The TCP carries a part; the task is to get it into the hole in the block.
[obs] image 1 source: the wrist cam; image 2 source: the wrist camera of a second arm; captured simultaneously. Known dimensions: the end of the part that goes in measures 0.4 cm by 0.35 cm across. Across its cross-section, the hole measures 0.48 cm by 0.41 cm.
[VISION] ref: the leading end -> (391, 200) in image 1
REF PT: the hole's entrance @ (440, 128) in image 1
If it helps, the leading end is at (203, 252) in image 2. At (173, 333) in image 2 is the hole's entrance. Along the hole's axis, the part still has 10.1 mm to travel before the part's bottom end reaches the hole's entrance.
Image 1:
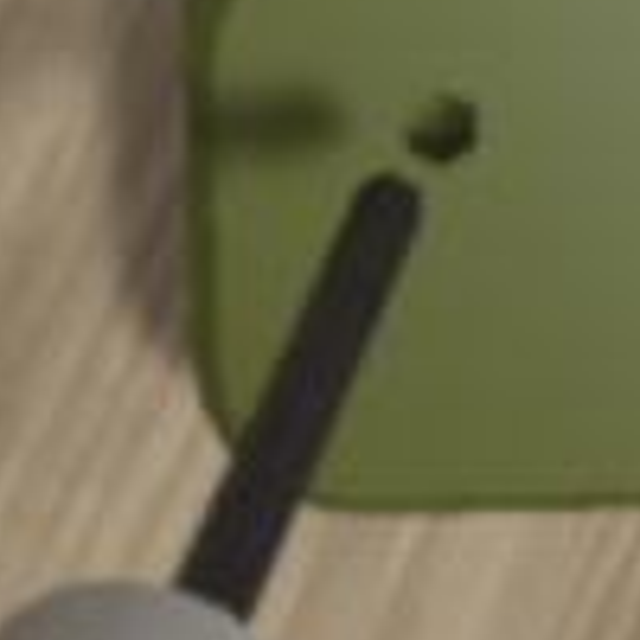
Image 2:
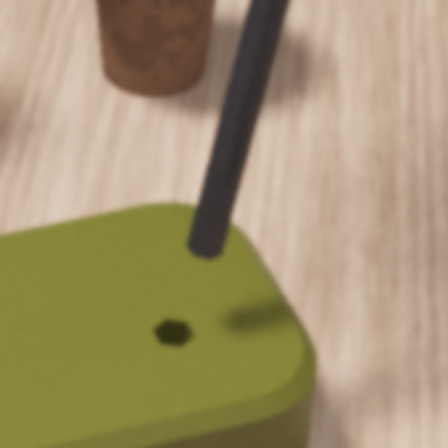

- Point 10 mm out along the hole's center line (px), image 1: (451, 182)
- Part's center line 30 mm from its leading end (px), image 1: (252, 509)
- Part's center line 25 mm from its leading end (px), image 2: (260, 37)
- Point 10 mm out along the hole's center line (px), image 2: (176, 265)
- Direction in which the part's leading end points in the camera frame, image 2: [-0.18, 0.89, 0.42]
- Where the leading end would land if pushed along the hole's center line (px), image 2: (199, 321)
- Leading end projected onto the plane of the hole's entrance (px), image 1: (382, 144)
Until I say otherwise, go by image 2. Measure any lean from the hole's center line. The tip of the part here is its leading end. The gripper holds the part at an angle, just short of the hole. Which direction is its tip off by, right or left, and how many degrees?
Left, 10 degrees
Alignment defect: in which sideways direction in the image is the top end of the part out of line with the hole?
Right
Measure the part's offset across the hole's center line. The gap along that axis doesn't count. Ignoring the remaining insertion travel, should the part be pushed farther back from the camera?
No.
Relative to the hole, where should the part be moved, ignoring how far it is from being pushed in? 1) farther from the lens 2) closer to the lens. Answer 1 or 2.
2
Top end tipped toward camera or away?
away
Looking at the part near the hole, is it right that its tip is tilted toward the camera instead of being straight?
Yes
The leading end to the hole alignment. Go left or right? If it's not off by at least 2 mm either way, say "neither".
Left
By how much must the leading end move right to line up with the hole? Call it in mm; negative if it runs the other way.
-2.8
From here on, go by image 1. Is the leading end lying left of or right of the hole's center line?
Left
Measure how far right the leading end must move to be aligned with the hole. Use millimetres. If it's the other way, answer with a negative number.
3.5
